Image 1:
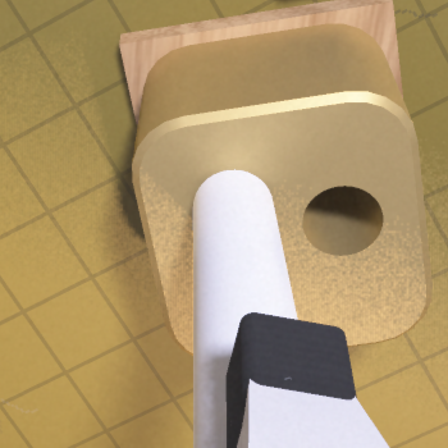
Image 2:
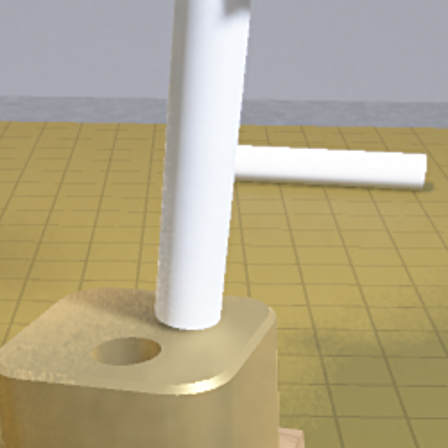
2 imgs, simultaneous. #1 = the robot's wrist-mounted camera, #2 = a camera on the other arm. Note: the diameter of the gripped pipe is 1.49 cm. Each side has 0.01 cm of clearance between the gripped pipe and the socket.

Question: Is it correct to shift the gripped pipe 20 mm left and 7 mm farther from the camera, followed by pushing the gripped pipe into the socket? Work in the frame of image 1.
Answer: Not yet. That move goes the wrong way. Tilt the gripped pipe's rear end 2° left and 9° farther from the camera, pivoting on its leading end. Shift the gripped pipe 20 mm right and 7 mm farther from the camera. Then slide it straight in.
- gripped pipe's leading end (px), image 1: (233, 208)
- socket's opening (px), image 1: (342, 221)
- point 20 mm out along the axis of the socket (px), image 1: (356, 283)
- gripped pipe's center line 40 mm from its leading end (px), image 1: (243, 307)
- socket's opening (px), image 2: (126, 350)
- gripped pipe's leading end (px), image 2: (187, 314)
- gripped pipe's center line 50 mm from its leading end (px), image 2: (205, 93)
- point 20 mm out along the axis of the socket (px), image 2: (118, 262)
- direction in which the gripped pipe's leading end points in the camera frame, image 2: [-0.06, 0.83, 0.55]
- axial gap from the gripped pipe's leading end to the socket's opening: 1 mm
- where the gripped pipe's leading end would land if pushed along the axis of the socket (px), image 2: (187, 319)
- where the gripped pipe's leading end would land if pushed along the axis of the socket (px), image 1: (233, 204)
